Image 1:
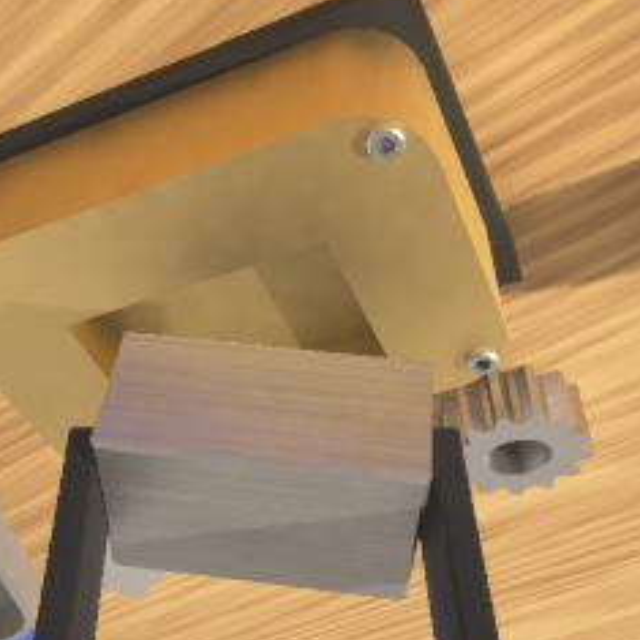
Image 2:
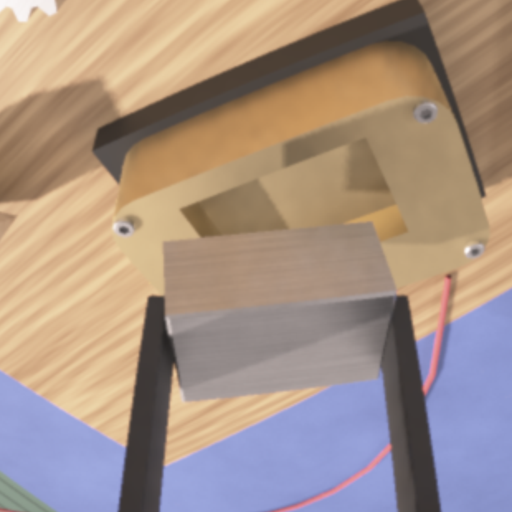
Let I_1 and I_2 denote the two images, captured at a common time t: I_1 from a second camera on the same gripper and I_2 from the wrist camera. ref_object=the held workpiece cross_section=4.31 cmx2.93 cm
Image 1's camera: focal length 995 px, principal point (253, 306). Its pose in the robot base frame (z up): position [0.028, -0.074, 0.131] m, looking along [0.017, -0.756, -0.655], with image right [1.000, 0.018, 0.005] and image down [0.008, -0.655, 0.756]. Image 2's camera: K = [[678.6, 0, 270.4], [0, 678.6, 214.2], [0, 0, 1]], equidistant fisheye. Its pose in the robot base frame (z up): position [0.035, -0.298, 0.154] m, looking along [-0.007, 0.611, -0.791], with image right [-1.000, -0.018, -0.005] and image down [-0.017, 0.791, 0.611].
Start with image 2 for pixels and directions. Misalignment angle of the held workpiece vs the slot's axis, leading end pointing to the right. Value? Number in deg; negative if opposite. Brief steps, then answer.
Leading end at (268, 278)
20 mm back along its center line: (282, 351)
If it were straight, that would be at (272, 353)
The difference has a component of 10.1 px to the right
At about 5.04 px/mm, that's 10.1 / 5.04 = 2.0 mm
Its back end leans asin(2.0 / 20) = 6° that way, so its leading end points to the left
Final answer: -6
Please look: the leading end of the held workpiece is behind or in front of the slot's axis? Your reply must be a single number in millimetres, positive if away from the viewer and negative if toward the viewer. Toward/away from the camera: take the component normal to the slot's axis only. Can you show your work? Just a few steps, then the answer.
Image 2: leading end at (268, 278), slot at (297, 220)
Image 1: leading end at (275, 410), slot at (233, 351)
Let g be the gap along the axis, d the offset away from image 2's camera, and s the offset to the right in image 2
s ≈ -7.3 mm
In image 2 it looks 11.8 mm out along the axis: 0.69 g + 0.72 d + 0.02 s = 11.8
In image 1 it looks 8.4 mm out along the axis: 0.72 g - 0.68 d + 0.09 s = 8.4
Solving: g = 14.8 mm, d = 2.4 mm
Final answer: +2.4
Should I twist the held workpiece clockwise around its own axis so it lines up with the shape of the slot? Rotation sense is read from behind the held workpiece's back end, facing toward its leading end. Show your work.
Across its leading end, its midline runs from (173, 287) to (362, 268)
Matched to the slot, that would run from (185, 312) to (357, 240)
So it's rolled about 25° clockwise
Final answer: no
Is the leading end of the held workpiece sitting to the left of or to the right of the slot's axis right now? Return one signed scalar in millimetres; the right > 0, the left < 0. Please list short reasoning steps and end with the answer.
Leading end at (268, 278), slot at (297, 220)
Gap along the axis ≈ 14.8 mm
Pushed straight in, it lands at (266, 230)
Its miss has a component of 31.3 px to the left
Scale that way ≈ 4.31 px/mm
Offset = 31.3 / 4.31 = 7.3 mm
Final answer: -7.3
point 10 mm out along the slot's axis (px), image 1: (230, 397)
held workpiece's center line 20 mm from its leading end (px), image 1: (257, 525)
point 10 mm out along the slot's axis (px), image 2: (300, 252)
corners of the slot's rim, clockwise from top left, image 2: (178, 209), (365, 137), (408, 231), (240, 289)
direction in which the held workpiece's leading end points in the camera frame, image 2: [-0.14, -0.66, 0.74]
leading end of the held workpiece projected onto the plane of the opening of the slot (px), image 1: (277, 339)
